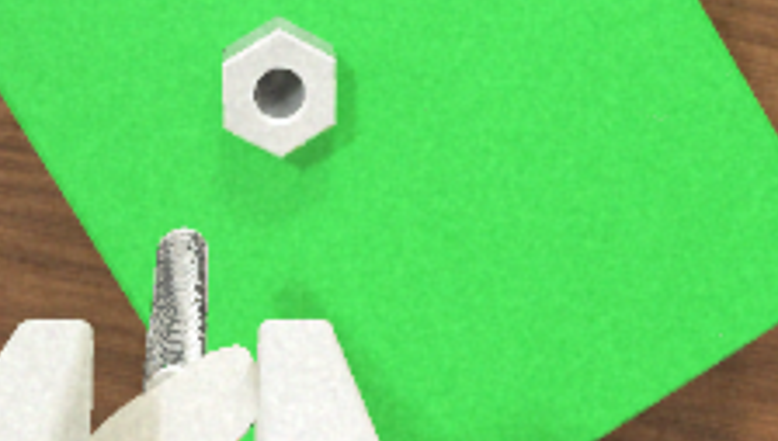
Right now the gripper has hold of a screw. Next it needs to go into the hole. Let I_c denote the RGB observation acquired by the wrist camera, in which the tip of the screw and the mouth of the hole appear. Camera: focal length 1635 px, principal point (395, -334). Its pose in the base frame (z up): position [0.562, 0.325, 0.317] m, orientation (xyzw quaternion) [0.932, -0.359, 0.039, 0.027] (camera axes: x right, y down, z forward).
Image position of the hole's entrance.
(279, 94)
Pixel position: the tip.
(182, 252)
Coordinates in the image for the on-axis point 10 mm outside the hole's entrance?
(282, 123)
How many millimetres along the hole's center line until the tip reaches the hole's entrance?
17.2 mm
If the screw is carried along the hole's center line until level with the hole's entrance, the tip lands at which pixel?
(189, 190)
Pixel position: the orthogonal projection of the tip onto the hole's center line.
(283, 146)
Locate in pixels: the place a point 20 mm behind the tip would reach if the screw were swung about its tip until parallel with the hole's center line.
(173, 344)
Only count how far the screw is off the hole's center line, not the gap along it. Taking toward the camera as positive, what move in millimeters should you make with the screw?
10.0 mm
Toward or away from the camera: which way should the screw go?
Toward the camera
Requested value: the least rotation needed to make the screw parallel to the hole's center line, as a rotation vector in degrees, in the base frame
[-1, 0, 0]
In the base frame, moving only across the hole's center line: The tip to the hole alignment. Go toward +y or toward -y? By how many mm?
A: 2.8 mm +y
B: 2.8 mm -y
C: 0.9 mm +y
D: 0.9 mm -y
C
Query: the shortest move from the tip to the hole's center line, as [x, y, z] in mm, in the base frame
[13.7, 0.9, 0.0]
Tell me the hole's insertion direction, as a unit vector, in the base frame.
[0.00, 0.00, -1.00]
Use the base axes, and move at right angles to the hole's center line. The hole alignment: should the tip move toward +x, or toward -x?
+x
